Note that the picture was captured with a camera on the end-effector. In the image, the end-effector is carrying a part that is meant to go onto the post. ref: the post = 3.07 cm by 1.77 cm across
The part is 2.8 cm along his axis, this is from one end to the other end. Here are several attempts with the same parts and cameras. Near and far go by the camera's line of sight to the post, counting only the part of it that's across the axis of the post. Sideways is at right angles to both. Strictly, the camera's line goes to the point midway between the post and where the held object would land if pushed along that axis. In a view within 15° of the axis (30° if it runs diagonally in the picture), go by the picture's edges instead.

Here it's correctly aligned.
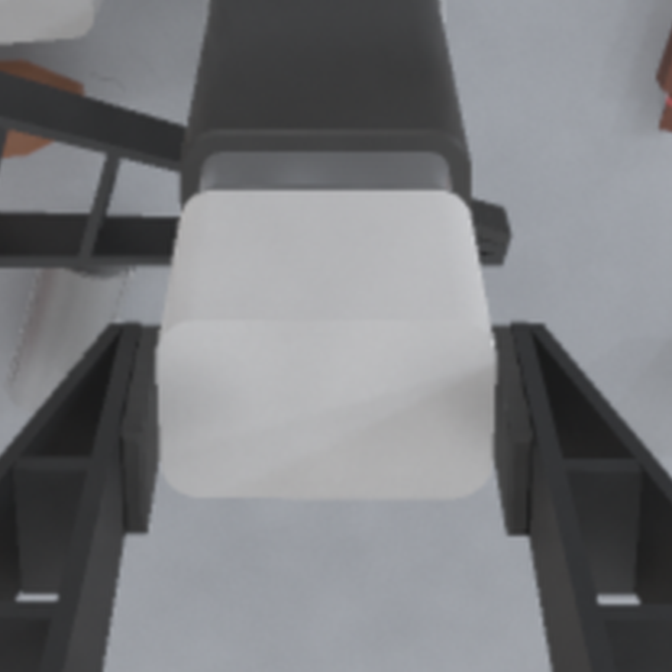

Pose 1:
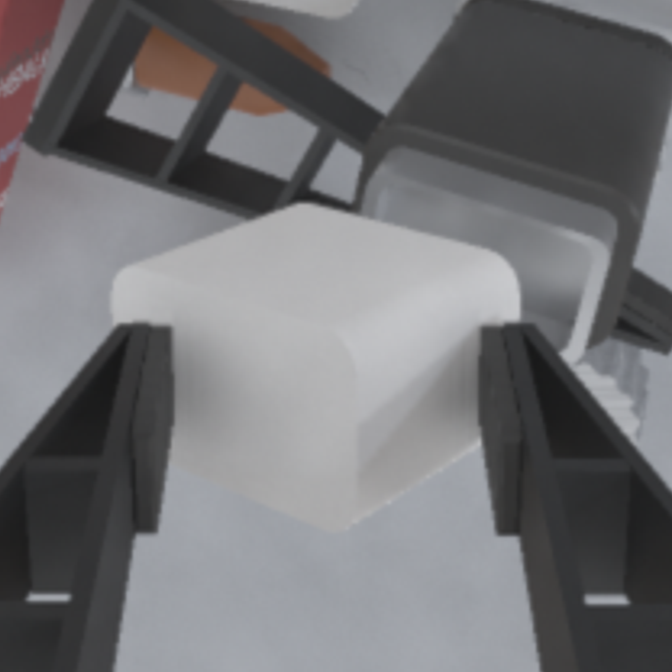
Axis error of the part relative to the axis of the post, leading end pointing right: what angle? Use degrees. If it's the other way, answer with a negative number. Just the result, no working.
23.4

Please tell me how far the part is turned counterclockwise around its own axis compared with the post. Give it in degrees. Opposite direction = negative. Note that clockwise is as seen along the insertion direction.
14.9

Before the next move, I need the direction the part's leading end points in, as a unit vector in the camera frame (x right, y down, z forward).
[0.65, -0.11, 0.75]
